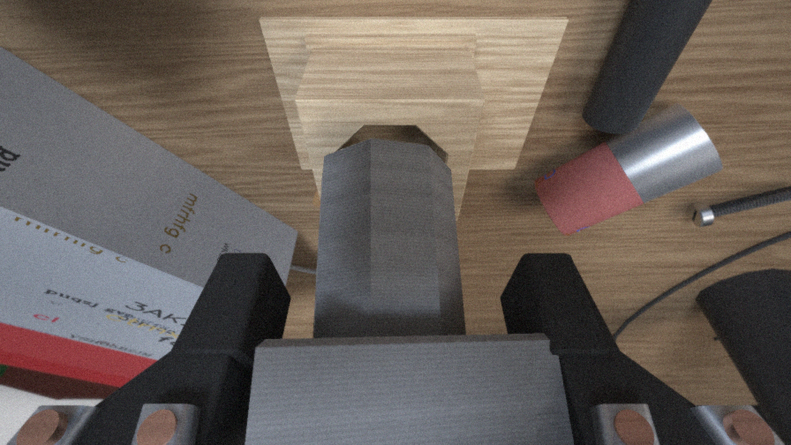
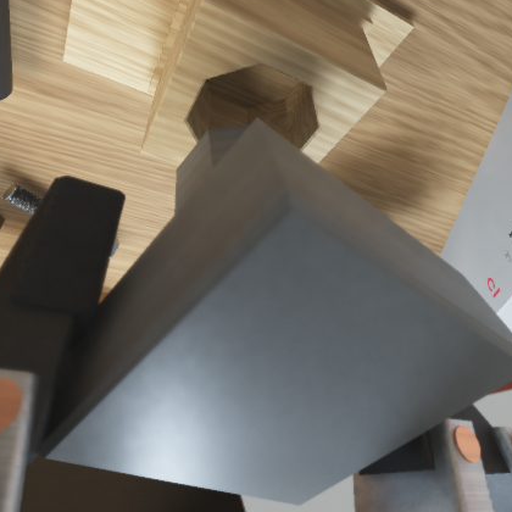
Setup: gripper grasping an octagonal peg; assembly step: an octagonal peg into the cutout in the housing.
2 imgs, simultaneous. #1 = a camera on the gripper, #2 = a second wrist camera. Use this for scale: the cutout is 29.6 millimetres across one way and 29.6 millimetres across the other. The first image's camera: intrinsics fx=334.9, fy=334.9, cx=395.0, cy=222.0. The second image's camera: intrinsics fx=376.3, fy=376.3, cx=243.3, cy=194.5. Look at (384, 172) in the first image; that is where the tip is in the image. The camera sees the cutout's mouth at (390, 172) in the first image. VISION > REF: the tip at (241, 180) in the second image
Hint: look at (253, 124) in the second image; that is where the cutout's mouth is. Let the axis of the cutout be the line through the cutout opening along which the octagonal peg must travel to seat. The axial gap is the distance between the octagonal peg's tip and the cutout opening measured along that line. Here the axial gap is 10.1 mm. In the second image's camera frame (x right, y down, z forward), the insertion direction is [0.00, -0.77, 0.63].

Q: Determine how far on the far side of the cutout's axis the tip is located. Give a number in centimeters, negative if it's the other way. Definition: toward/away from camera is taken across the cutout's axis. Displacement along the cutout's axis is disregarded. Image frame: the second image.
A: 0.9
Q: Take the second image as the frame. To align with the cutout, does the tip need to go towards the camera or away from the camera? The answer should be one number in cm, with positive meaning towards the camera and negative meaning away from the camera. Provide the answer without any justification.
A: 0.9
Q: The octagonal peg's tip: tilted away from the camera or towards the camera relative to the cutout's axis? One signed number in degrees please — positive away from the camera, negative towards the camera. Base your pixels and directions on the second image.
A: 17.9
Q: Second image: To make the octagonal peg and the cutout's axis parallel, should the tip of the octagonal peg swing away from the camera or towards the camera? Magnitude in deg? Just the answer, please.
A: 17.9 degrees towards
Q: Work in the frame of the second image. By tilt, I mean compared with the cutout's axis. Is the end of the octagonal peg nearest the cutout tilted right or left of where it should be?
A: left
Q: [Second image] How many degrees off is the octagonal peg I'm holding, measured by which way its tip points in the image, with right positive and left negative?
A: -7.5°
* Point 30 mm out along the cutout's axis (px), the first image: (389, 263)
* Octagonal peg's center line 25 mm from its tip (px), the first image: (386, 276)
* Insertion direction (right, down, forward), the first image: [0.00, -0.77, 0.63]
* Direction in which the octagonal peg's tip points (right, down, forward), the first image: [-0.02, -0.94, 0.34]
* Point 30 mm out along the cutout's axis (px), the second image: (256, 229)
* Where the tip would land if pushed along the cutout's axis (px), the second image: (241, 150)
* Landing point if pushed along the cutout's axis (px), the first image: (385, 145)
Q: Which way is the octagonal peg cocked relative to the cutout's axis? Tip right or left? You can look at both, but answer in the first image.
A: Left
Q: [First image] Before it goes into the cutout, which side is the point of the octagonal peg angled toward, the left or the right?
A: It's angled toward the left.
